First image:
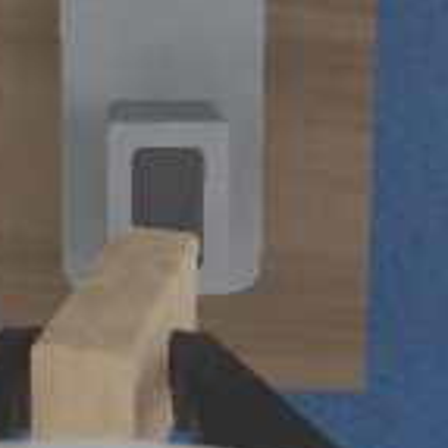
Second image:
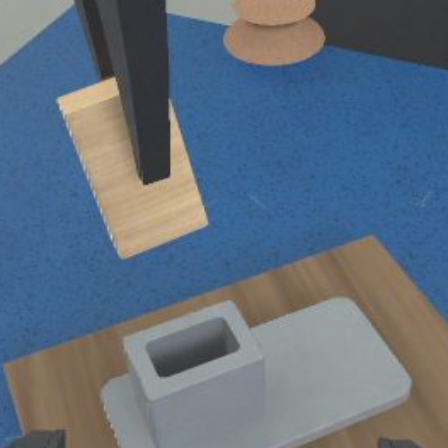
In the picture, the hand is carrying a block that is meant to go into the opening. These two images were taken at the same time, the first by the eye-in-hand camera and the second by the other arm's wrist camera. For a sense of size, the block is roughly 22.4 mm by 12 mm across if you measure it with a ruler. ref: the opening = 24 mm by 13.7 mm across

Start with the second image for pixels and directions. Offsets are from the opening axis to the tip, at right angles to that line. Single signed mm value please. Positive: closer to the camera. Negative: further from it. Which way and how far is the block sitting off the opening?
-2.8

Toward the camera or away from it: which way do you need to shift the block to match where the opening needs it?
Toward

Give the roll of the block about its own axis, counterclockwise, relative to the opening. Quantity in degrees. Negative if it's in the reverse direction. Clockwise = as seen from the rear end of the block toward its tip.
-2

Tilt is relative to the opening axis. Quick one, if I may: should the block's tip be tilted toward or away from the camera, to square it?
Away

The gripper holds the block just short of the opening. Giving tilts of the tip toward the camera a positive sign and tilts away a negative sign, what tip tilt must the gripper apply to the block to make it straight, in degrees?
-13°

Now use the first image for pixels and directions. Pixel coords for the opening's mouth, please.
(168, 209)

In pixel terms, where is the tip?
(156, 300)

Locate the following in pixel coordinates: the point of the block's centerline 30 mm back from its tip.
(100, 405)

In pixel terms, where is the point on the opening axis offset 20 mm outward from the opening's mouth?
(174, 237)

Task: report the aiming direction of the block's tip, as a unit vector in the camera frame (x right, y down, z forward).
[0.26, -0.24, 0.94]

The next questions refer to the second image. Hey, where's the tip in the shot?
(159, 231)

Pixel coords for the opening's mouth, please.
(192, 346)

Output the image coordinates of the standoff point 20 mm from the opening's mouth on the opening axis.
(186, 298)

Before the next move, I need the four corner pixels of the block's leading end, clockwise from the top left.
(110, 238), (194, 204), (209, 224), (121, 260)

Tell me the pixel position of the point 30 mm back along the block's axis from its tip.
(120, 119)

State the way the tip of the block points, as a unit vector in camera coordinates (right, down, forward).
[0.24, 0.81, 0.54]

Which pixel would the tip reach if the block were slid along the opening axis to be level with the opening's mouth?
(175, 340)

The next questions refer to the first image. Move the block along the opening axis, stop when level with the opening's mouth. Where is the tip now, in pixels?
(147, 227)

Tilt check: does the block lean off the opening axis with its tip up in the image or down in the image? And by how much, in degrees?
Up, 6°

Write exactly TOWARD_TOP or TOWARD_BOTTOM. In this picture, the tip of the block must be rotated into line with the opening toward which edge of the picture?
TOWARD_BOTTOM
